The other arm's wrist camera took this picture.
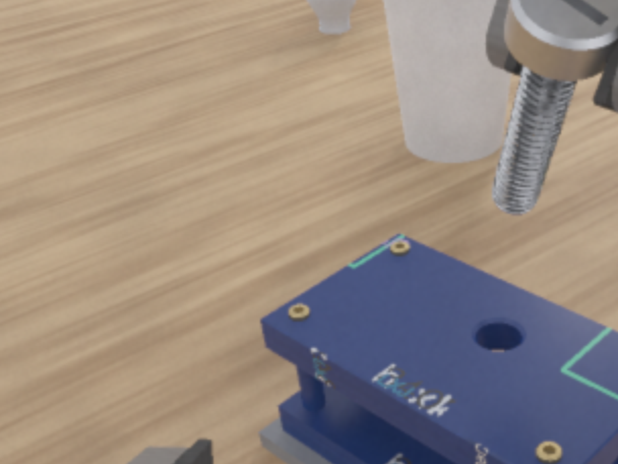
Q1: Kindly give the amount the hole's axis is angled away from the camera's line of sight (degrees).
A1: 52 deg
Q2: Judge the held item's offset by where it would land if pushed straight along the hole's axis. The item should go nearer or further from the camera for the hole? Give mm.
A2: Nearer, 2 mm.
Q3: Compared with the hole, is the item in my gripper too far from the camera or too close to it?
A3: It's too far from the camera.
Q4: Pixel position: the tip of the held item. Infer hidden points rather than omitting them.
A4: (514, 196)
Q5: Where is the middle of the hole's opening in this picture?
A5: (498, 333)
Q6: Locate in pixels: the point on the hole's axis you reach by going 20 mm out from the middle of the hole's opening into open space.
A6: (501, 241)
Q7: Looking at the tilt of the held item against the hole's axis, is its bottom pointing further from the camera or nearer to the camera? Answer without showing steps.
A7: Further
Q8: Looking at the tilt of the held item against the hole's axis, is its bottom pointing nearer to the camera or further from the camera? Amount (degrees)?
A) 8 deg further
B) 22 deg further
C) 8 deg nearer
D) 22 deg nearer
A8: B
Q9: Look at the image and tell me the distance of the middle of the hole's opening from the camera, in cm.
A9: 15.9 cm
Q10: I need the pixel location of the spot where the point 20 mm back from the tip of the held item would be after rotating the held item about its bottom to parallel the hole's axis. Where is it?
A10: (519, 77)
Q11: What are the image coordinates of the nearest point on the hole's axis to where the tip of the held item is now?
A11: (502, 203)
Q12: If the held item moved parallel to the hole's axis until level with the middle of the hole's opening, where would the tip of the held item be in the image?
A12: (508, 326)
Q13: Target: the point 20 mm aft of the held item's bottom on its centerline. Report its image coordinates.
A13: (539, 110)
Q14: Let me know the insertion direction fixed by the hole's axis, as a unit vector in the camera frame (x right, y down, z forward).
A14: [0.04, 0.74, 0.67]
